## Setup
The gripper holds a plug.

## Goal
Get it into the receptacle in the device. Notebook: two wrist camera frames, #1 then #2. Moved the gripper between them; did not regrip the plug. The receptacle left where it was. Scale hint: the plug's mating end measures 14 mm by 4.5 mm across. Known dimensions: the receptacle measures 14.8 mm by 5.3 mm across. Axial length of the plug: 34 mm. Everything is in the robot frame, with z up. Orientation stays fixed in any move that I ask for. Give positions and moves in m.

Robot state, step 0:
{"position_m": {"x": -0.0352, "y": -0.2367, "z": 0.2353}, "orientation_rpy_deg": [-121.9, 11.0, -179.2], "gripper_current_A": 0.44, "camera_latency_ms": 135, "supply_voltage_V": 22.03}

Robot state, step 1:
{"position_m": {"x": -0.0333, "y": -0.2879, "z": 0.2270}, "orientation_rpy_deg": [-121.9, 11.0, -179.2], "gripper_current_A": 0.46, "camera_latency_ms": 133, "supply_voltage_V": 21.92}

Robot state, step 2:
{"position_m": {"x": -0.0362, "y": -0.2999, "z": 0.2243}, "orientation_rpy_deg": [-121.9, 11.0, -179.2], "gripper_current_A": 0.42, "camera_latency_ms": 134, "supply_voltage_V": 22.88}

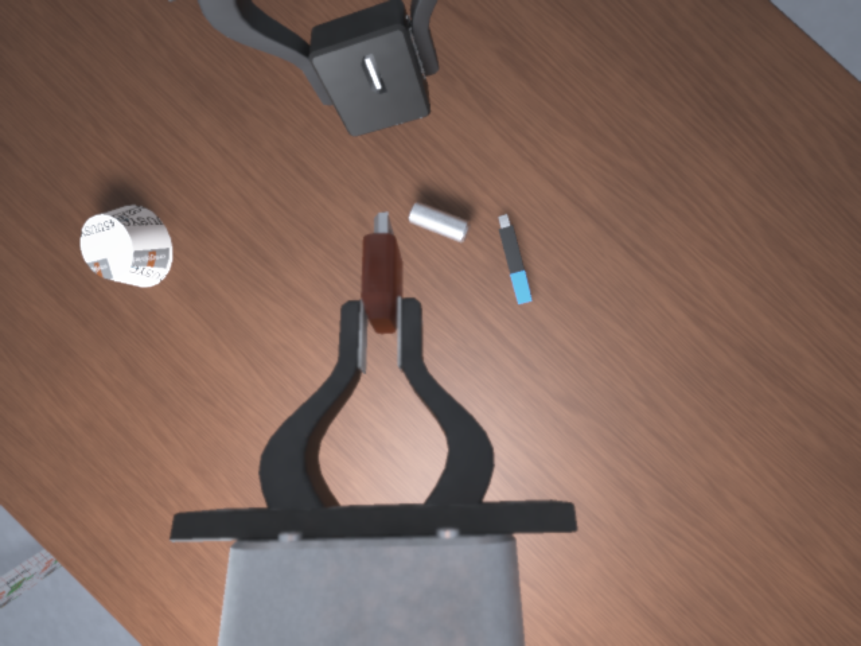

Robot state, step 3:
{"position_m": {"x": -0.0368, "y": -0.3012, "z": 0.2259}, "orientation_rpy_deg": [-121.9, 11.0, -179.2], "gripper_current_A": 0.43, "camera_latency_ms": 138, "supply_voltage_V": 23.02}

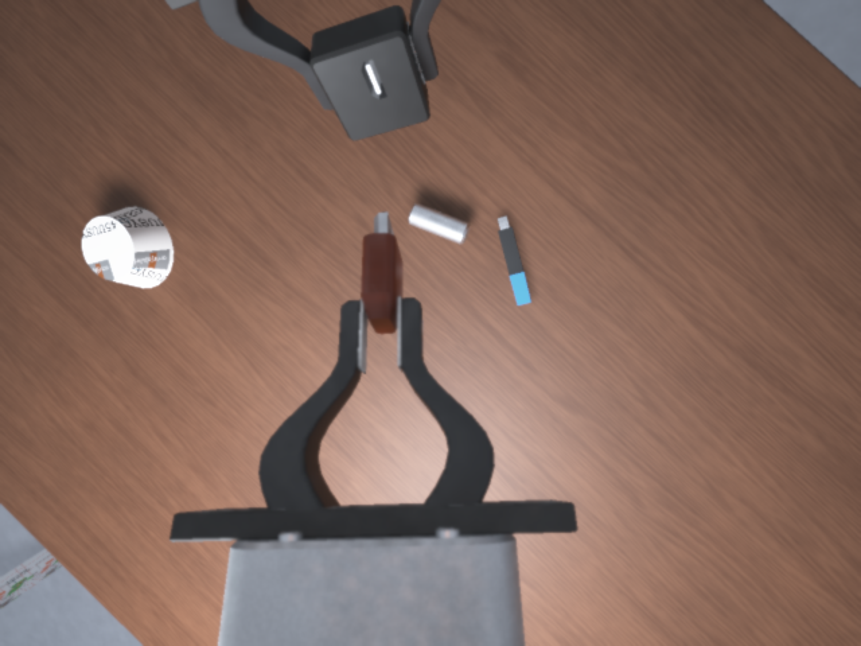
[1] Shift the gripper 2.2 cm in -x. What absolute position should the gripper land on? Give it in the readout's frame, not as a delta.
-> {"x": -0.0588, "y": -0.3012, "z": 0.2259}

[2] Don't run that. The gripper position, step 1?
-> {"x": -0.0333, "y": -0.2879, "z": 0.2270}
